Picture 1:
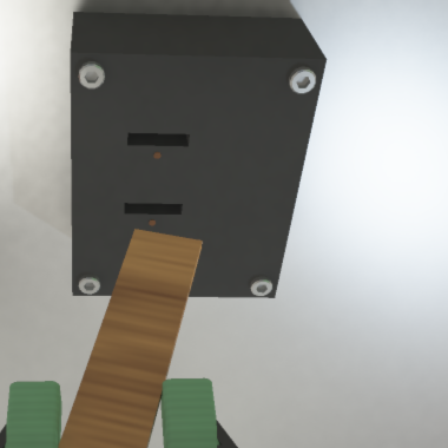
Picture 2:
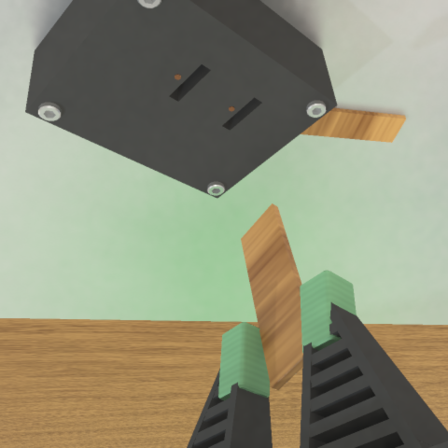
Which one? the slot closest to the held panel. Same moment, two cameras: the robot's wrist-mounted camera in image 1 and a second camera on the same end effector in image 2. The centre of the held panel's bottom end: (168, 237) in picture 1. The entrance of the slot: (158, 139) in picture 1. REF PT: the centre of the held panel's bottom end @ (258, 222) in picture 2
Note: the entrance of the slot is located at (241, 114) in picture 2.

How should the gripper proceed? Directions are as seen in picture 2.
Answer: Swing the held panel's tail end 4° left and 20° away from the camera, pivoting on its leading end. Roll it 2° clockwise, as seen from its tail end. Move the held panel 0.6 mm left. Then push it straight in.

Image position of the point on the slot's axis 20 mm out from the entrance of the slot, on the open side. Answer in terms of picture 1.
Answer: (163, 177)

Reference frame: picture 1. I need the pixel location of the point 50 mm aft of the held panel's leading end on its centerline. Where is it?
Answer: (108, 431)

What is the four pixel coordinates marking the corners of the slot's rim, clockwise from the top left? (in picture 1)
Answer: (127, 132), (189, 134), (188, 146), (127, 145)

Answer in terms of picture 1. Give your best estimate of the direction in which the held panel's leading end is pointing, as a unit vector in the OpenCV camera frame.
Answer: [0.26, -0.75, 0.61]

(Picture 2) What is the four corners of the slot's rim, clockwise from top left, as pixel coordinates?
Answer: (221, 125), (254, 97), (262, 102), (229, 130)

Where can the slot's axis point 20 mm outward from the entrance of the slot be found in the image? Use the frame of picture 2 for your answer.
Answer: (247, 157)

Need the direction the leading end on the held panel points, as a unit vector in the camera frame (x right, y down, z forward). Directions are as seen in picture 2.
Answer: [-0.19, -0.57, 0.80]

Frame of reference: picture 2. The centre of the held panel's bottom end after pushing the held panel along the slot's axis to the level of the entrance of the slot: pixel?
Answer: (243, 113)

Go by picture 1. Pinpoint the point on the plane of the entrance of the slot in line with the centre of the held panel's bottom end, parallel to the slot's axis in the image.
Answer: (155, 139)

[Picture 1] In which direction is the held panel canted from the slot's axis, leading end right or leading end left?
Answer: right

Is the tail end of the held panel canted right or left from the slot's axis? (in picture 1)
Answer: left
